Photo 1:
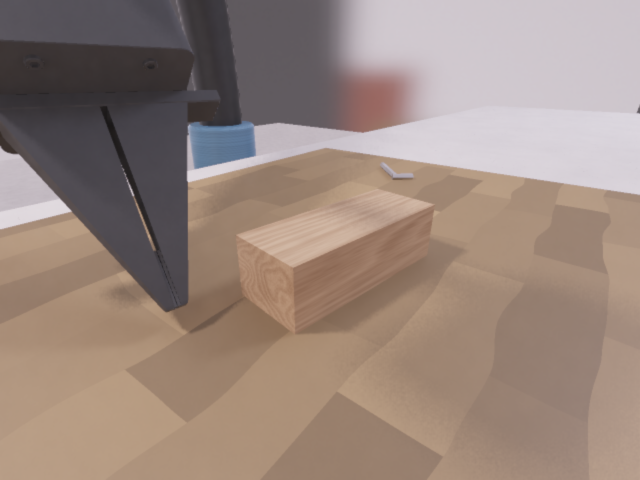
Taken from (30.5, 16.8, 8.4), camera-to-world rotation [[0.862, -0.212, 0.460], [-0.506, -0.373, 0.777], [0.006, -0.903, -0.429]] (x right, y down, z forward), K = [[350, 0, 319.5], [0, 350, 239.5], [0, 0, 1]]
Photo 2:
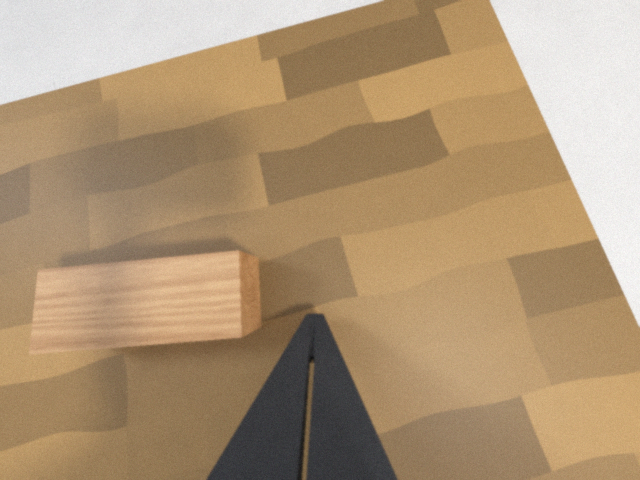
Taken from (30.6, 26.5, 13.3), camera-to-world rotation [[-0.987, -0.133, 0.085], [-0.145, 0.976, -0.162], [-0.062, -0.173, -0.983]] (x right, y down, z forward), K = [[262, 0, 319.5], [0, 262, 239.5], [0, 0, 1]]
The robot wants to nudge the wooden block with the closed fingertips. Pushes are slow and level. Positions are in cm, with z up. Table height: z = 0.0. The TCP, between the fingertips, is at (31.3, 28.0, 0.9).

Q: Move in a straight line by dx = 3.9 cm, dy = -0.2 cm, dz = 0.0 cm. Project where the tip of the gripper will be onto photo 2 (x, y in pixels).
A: (235, 299)

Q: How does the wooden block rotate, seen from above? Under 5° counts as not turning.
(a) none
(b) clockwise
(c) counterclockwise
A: a
